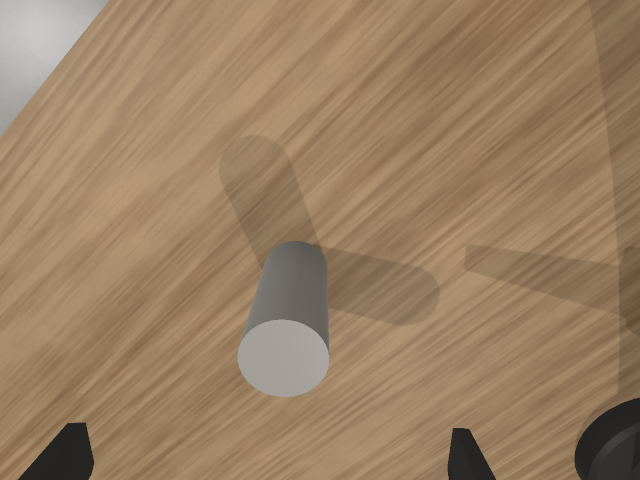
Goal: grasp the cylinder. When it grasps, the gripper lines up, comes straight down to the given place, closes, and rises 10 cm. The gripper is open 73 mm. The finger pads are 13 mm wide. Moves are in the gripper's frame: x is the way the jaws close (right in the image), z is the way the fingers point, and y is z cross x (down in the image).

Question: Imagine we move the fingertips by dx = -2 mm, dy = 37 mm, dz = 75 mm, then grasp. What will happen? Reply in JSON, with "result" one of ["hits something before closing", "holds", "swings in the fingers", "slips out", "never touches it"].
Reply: {"result": "never touches it"}

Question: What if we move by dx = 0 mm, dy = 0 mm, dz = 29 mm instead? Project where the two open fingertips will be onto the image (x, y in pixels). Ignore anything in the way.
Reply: (143, 358) and (421, 361)
